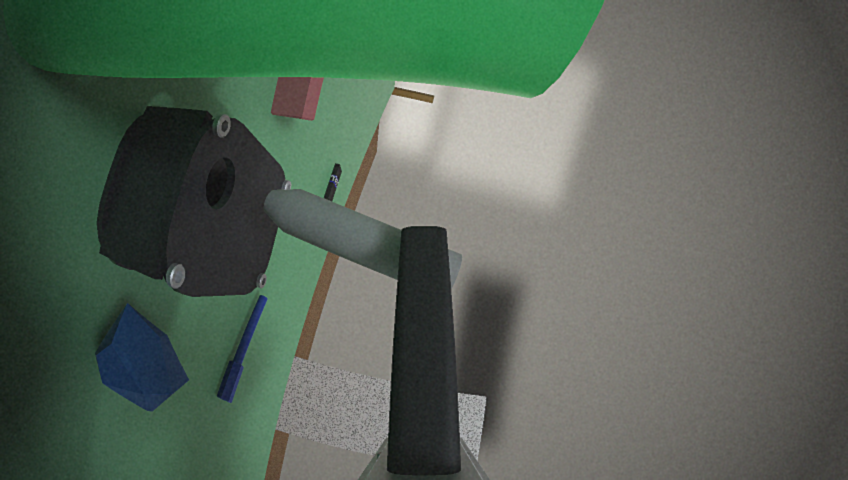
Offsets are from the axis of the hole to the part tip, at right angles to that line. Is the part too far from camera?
Yes
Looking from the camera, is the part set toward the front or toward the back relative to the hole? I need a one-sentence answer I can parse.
It is set toward the back.
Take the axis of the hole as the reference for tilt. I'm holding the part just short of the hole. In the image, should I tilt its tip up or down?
Down
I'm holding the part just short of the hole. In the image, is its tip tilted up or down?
Up
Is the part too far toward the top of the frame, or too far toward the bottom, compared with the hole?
Too far toward the bottom
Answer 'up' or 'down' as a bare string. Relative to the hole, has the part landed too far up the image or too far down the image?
down
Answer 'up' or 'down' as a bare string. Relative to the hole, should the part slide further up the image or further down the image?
up
